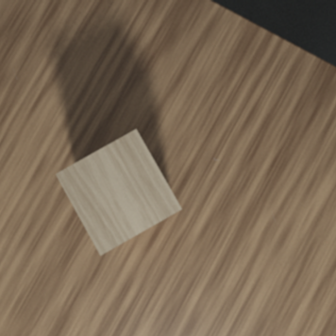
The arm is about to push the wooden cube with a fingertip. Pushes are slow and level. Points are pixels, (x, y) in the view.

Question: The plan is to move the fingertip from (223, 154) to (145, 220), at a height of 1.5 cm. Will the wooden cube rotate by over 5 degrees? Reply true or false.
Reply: true
